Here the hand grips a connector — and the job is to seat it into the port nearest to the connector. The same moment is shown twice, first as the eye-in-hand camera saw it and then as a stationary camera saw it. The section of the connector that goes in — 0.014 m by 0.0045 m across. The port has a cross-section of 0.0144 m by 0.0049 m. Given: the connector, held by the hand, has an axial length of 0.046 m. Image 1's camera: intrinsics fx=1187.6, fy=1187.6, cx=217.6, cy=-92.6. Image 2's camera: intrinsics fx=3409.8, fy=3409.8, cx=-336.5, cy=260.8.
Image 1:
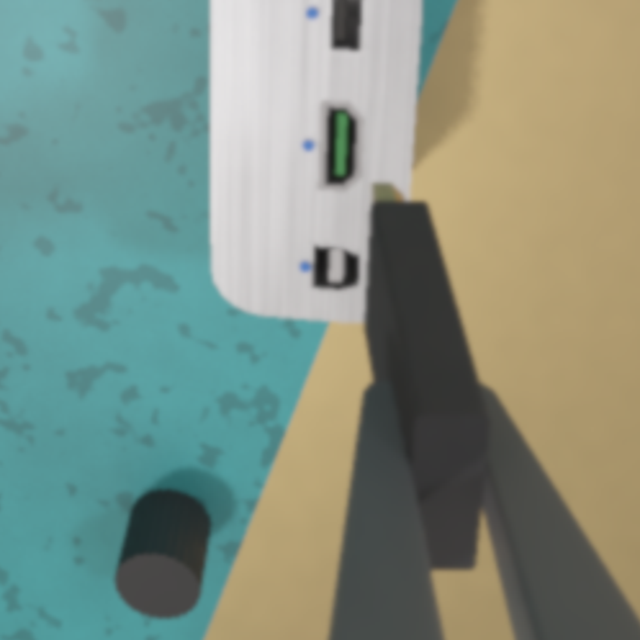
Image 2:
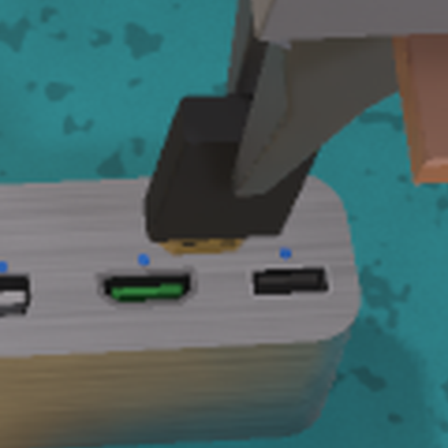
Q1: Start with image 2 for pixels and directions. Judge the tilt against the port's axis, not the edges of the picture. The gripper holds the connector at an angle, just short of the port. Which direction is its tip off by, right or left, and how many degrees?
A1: Left, 3 degrees

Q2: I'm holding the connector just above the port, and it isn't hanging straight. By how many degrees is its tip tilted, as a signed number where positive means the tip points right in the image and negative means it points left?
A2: -3°

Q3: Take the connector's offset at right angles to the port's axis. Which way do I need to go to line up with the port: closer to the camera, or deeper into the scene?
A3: Deeper into the scene.

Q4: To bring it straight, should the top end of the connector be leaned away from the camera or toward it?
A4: Lean it 7 degrees away from the camera.

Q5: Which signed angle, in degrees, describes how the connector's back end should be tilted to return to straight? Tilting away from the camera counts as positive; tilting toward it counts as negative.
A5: +7°

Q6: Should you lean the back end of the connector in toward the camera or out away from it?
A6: away

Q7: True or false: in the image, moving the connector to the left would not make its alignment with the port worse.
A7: True

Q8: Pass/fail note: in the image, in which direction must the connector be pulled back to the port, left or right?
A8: Left
